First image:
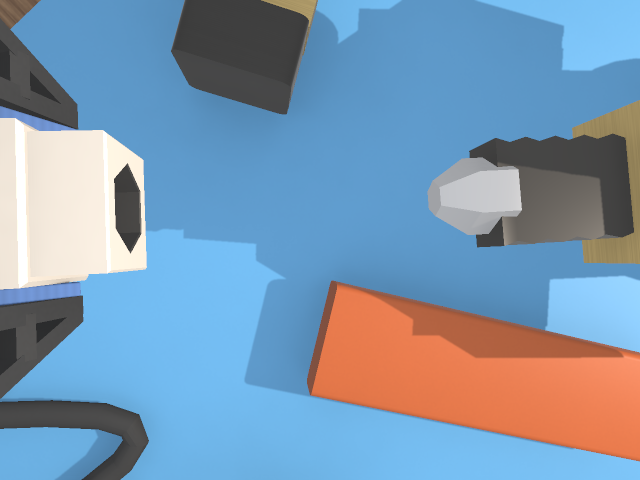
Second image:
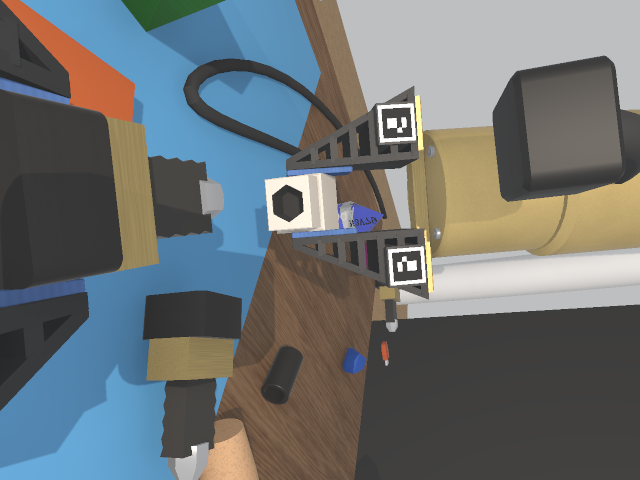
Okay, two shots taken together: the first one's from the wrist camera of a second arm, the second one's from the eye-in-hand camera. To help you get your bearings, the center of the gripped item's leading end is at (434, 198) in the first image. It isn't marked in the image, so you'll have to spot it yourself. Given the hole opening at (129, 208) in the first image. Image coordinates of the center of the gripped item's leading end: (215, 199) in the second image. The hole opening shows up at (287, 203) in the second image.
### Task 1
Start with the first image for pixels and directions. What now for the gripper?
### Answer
Swing the gripped item's tail end 2° to the near side, pivoting on its tip. Then guide it straight in.
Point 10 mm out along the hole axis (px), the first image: (189, 206)
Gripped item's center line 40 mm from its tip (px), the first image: (630, 187)
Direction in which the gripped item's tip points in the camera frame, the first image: [-0.99, 0.07, -0.14]
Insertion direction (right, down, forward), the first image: [-0.99, 0.04, -0.10]
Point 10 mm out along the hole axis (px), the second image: (277, 202)
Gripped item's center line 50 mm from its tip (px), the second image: (58, 198)
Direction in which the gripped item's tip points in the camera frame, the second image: [0.36, -0.08, 0.93]
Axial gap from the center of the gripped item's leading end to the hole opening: 53.1 mm
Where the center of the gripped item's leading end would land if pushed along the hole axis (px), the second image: (287, 203)
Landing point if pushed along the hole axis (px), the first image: (129, 208)
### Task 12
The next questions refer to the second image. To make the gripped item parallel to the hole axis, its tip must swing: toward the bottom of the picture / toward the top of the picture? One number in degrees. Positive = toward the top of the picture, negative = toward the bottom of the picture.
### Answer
-2
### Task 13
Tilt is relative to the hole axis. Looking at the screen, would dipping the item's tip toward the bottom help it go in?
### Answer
Yes
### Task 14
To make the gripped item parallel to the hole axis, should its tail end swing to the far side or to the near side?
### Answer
Near side
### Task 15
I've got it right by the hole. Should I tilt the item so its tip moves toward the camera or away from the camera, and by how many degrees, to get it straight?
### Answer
Tip away from the camera, 2°
